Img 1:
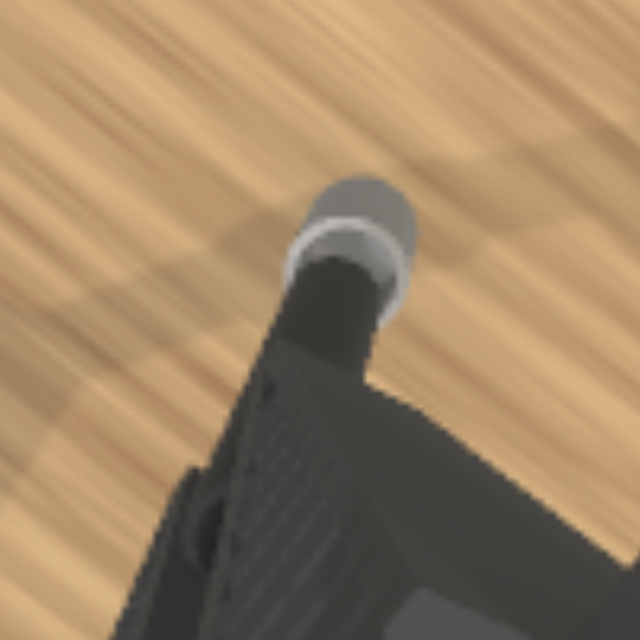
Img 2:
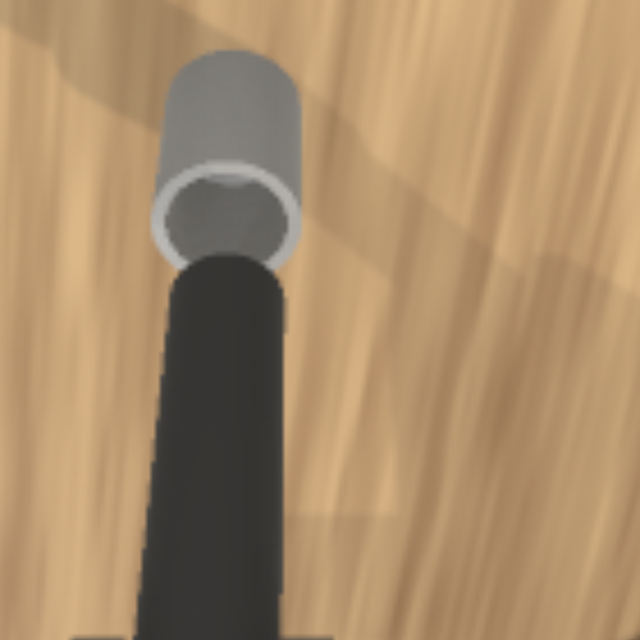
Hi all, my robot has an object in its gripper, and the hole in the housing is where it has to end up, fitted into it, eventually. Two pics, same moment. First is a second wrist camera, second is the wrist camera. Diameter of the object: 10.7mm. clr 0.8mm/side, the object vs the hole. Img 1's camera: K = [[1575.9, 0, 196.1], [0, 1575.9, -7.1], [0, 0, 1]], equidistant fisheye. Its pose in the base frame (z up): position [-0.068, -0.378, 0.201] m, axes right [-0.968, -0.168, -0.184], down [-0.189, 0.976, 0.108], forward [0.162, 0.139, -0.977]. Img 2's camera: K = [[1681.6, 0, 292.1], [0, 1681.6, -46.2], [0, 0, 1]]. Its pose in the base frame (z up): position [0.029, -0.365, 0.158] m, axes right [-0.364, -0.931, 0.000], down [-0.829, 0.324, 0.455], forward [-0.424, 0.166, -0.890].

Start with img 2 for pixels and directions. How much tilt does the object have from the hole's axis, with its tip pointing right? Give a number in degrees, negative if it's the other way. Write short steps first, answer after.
Tip at (227, 300)
30 mm back along its center line: (212, 550)
If it were straight, that would be at (213, 550)
The difference has a component of 0.6 px left
At about 13.09 px/mm, that's 0.6 / 13.09 = 0.0 mm
Its back end leans asin(0.0 / 30) = 0° that way
Final answer: 0
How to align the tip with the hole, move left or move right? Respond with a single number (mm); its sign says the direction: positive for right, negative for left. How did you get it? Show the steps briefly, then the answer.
Tip at (227, 300), hole at (226, 224)
Gap along the axis ≈ 12.5 mm
Pushed straight in, it lands at (231, 219)
Its miss has a component of 4.8 px right
Scale that way ≈ 10.11 px/mm
Offset = 4.8 / 10.11 = 0.5 mm
Final answer: -0.5
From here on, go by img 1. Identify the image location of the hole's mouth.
(346, 277)
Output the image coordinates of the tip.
(333, 302)
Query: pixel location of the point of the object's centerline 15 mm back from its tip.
(318, 346)
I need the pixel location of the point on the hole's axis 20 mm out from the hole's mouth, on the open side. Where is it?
(328, 330)
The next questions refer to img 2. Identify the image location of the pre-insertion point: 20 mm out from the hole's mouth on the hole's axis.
(218, 359)
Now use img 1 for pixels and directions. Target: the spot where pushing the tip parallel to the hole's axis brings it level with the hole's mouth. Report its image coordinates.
(344, 271)
